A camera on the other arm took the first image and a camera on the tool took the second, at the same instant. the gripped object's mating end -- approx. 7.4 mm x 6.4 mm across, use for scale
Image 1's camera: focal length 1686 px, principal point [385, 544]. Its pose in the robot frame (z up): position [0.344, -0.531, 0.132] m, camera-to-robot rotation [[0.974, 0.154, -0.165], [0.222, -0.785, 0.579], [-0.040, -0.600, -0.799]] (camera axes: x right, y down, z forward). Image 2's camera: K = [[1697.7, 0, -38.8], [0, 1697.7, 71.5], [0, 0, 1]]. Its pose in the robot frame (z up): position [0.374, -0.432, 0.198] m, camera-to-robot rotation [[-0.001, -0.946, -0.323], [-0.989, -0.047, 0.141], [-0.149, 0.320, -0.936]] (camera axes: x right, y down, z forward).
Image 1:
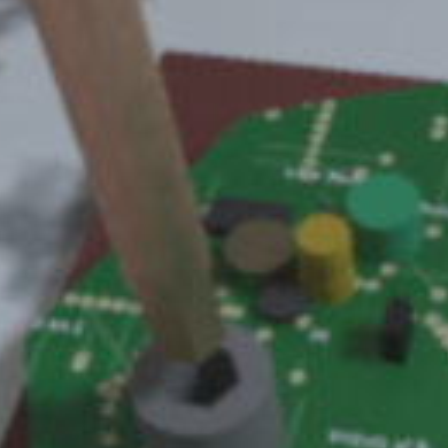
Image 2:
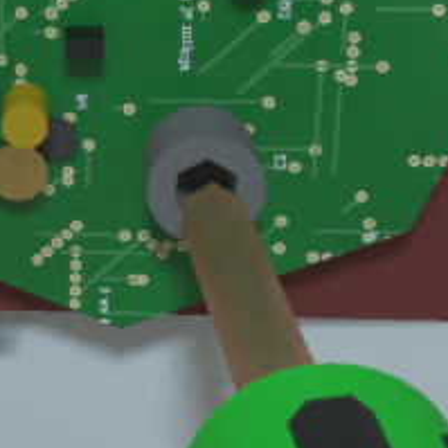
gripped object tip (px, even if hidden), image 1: [188, 335]
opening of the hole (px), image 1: [199, 375]
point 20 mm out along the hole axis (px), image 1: [162, 225]
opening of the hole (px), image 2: [206, 190]
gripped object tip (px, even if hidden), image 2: [210, 212]
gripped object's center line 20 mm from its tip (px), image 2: [242, 293]
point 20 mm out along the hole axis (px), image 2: [221, 267]
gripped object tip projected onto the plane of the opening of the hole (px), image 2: [206, 191]
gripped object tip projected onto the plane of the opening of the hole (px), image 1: [199, 376]
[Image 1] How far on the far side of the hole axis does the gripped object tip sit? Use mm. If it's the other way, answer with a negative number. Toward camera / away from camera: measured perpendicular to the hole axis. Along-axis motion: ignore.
0.0
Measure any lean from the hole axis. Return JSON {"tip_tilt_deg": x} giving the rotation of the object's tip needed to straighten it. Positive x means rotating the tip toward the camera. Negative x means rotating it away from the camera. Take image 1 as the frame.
{"tip_tilt_deg": 3.9}
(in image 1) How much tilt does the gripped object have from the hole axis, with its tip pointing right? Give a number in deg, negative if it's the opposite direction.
1.9
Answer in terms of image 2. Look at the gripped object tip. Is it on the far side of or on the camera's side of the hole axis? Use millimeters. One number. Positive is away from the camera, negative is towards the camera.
0.1
